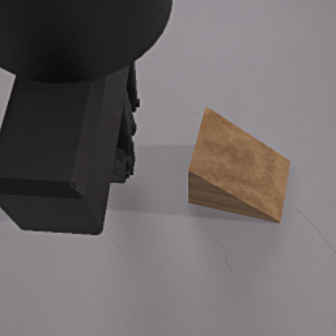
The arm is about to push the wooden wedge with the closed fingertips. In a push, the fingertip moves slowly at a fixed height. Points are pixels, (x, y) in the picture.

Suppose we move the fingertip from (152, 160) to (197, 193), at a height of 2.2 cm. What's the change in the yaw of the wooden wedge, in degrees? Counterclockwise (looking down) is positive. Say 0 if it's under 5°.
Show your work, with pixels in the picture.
In the picture, it goes mostly right.
The center of mass is at (229, 169). Projected to the push's height, it's at (229, 163).
The push's line passes below the center of mass.
Pushing right, below the center of mass, turns it counterclockwise.
Answer: 25
